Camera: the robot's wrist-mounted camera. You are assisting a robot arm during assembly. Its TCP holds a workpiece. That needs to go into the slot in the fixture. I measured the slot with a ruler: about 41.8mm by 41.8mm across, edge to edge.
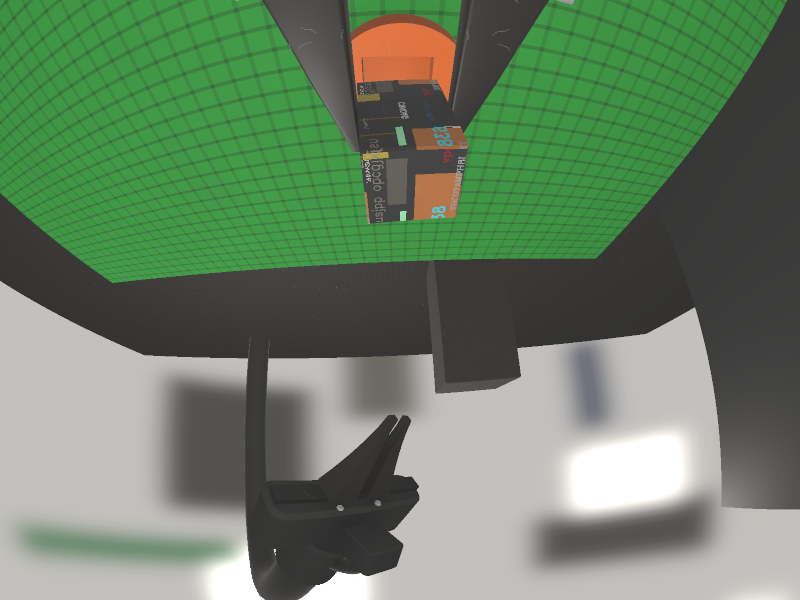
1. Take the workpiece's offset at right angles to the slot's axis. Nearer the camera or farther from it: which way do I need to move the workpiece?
Farther from it.
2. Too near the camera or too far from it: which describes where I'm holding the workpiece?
Too near the camera.
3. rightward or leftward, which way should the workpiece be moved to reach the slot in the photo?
rightward
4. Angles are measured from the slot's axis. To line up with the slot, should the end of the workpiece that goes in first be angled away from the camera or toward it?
toward
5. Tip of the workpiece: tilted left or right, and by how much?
Left by 4°
